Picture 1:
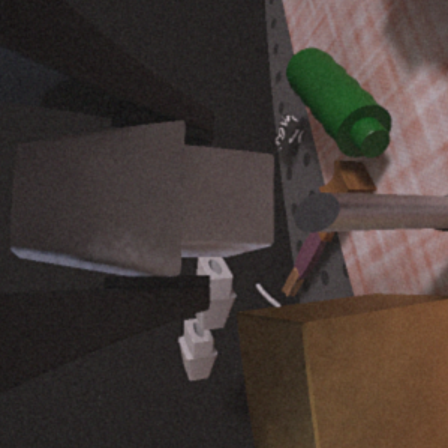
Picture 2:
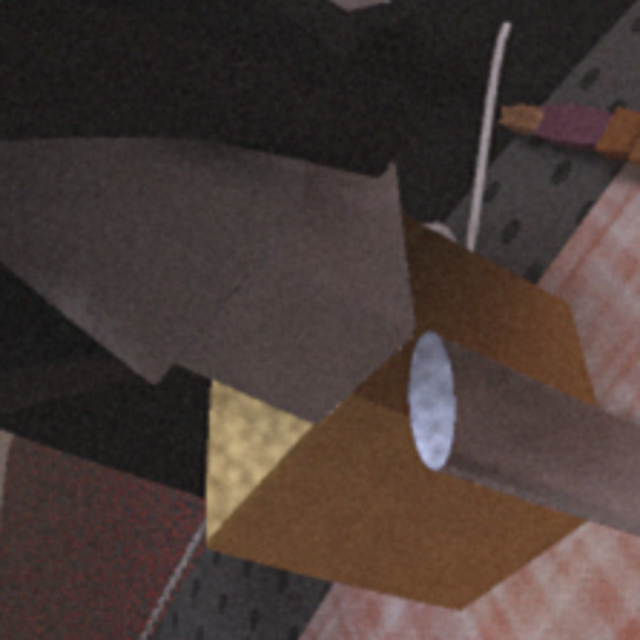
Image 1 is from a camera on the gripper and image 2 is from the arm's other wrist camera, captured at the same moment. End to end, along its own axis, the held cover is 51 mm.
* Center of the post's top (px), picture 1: (314, 213)
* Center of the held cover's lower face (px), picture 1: (246, 210)
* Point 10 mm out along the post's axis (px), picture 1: (273, 213)
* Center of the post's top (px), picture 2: (431, 397)
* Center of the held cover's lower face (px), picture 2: (355, 287)
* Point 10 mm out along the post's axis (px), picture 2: (362, 369)
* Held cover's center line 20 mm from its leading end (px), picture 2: (217, 209)
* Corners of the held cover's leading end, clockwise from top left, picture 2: (396, 161), (418, 333), (314, 430), (308, 252)
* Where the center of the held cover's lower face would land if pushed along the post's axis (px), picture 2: (433, 324)
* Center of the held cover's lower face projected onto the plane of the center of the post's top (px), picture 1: (293, 209)

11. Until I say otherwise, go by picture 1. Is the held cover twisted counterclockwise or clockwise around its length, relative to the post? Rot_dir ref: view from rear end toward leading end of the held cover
Counterclockwise

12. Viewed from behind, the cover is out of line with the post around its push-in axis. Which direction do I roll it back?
Clockwise

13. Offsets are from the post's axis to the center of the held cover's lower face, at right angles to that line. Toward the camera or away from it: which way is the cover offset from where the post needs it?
Away

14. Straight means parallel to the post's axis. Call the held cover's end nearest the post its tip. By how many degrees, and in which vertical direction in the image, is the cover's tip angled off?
4° down

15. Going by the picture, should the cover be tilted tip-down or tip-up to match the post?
tip-up

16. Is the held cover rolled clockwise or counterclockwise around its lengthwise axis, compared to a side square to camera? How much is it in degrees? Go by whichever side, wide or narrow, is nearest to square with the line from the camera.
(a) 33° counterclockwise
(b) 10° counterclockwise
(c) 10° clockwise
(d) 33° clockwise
b

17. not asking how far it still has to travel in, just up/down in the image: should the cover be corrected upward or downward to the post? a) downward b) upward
a

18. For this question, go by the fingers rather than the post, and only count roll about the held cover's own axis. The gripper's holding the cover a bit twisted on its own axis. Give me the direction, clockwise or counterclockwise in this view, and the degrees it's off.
Counterclockwise, 2°

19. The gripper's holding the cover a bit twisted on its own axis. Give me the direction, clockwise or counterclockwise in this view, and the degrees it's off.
Counterclockwise, 2°
